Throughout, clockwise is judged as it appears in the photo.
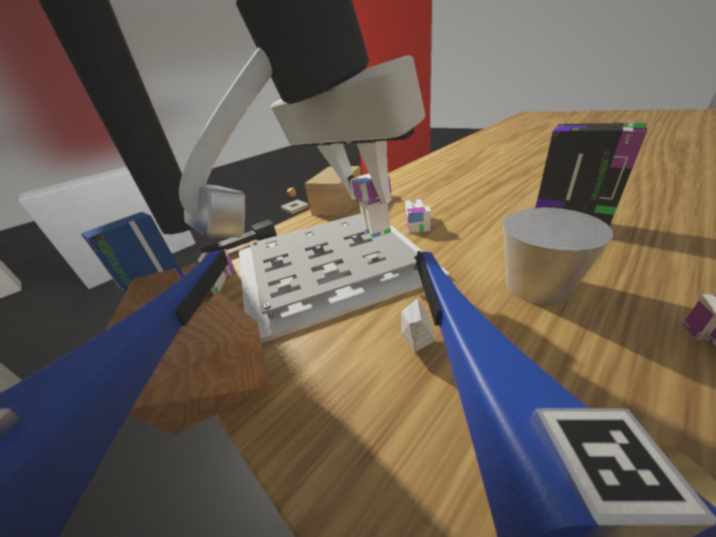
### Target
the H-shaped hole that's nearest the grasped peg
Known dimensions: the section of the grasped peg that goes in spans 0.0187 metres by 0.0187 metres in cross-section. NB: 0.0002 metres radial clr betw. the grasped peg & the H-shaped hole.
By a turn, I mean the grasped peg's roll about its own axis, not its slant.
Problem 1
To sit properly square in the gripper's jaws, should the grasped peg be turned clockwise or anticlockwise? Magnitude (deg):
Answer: anticlockwise, 20°
